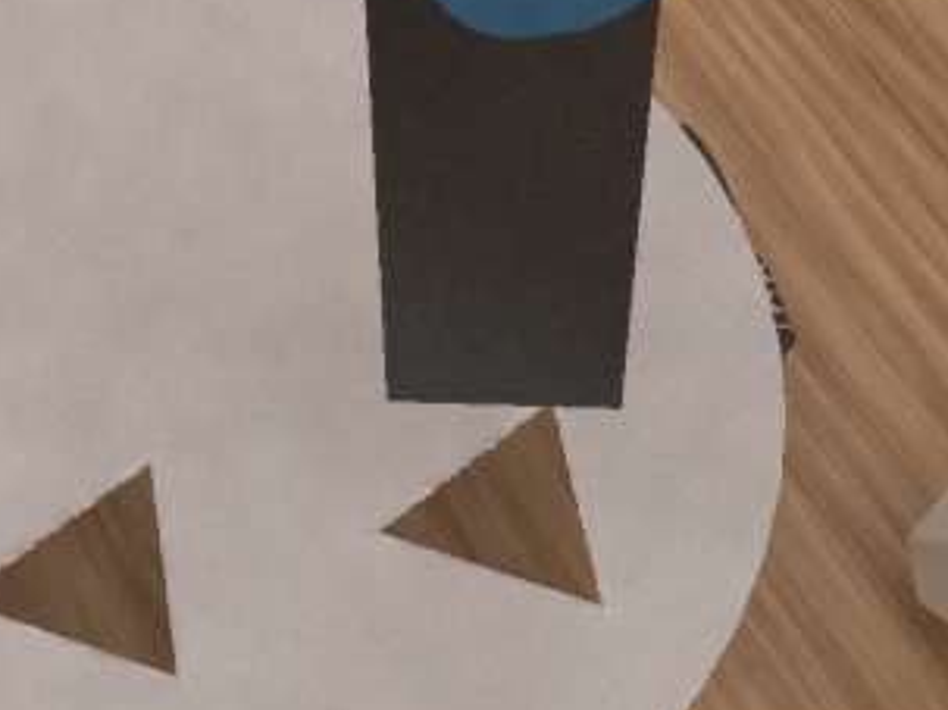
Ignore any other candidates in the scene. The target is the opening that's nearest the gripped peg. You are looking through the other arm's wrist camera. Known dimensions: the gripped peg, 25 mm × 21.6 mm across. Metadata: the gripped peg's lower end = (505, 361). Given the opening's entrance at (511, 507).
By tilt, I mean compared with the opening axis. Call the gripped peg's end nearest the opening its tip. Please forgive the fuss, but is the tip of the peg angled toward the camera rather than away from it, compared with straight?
Yes
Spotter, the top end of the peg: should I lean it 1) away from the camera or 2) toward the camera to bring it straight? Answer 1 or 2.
2
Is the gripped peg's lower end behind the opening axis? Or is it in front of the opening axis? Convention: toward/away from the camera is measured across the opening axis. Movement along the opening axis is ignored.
behind
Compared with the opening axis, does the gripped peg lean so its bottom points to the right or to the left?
right
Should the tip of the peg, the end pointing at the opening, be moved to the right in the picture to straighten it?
No
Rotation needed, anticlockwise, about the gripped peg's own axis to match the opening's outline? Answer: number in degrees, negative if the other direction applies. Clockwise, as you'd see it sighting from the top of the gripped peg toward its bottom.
-17
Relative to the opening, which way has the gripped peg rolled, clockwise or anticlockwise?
anticlockwise
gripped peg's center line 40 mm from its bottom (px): (511, 83)
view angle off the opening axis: 26 deg
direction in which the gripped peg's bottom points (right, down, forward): [0.01, 0.63, 0.78]
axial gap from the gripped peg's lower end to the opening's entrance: 20.9 mm
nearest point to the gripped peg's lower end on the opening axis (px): (520, 421)
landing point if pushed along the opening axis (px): (497, 450)
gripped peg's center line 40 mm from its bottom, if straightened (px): (525, 138)
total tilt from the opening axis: 10 deg
